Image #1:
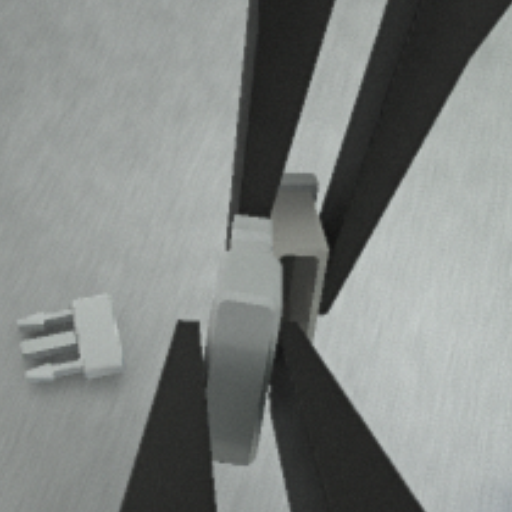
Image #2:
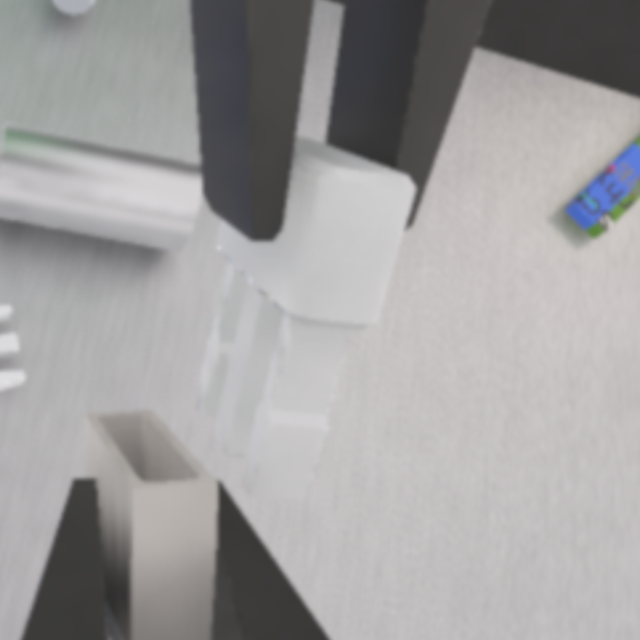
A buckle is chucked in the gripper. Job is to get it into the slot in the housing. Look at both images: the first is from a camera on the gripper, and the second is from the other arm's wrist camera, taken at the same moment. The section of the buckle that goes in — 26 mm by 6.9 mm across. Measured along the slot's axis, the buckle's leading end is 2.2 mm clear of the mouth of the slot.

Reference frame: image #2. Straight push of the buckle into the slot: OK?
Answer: Not yet. Swing the buckle's tail end 10° left and 5° farther from the camera, pivoting on its leading end. Turn it 3° counterclockwise, as seen from its tail end. Move the buckle 12.7 mm left and 6.4 mm farther from the camera. Then push it straight in.

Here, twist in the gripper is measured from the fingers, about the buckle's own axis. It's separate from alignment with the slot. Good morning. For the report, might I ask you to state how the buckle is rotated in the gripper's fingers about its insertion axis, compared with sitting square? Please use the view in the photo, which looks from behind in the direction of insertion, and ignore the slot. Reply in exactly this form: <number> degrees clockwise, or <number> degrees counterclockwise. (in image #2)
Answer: 5 degrees clockwise

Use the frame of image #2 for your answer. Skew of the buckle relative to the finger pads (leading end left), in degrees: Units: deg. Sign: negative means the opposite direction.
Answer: 8
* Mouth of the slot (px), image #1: [291, 312]
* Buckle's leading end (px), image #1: [244, 274]
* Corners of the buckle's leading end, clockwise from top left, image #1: [234, 214], [272, 219], [254, 330], [218, 325]
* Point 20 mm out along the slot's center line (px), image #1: [306, 383]
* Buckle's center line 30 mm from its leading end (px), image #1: [236, 361]
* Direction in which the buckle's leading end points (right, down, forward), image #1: [0.18, -0.39, 0.90]
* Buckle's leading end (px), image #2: [244, 449]
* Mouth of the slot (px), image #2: [143, 444]
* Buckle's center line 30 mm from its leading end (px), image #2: [304, 210]
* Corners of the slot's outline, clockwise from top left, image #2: [95, 416], [145, 413], [202, 478], [141, 483]
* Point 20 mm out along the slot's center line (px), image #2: [145, 295]
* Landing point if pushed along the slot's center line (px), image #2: [243, 466]
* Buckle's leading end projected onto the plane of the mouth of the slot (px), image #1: [243, 267]

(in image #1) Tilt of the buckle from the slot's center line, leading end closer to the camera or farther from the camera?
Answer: Farther
